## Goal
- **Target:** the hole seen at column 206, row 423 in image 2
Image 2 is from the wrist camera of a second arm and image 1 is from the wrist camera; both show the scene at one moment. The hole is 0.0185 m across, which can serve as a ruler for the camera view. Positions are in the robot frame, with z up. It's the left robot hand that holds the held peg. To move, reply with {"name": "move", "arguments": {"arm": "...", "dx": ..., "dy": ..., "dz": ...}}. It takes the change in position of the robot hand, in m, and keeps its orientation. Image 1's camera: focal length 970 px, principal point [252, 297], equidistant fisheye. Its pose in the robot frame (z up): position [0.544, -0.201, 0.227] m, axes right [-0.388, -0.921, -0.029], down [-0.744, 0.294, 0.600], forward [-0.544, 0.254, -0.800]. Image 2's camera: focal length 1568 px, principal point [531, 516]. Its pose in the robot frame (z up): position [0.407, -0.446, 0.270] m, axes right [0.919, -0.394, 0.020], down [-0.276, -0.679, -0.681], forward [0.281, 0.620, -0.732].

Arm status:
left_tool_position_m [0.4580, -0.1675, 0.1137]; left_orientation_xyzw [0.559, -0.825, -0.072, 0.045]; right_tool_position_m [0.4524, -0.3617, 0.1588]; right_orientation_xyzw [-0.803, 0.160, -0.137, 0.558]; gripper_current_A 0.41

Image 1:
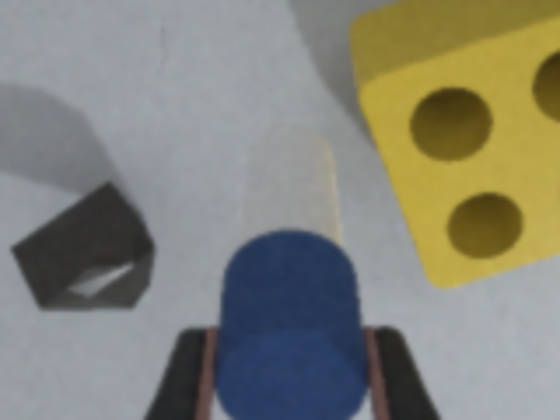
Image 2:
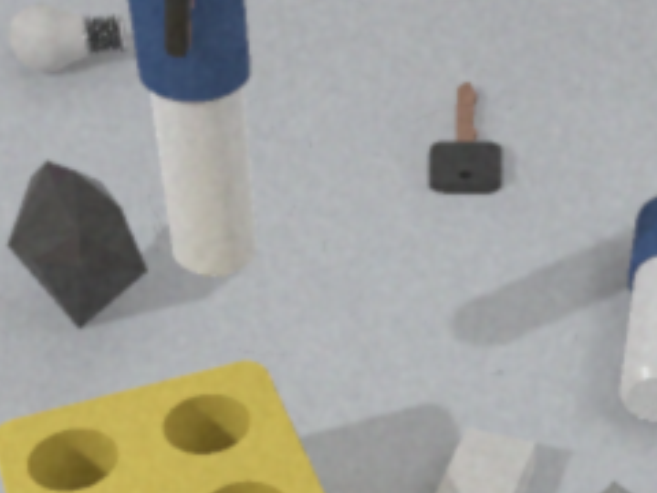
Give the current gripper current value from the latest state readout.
0.41 A
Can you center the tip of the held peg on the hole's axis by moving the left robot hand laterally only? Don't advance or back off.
{"name": "move", "arguments": {"arm": "left", "dx": -0.0134, "dy": -0.0332, "dz": 0.0000}}
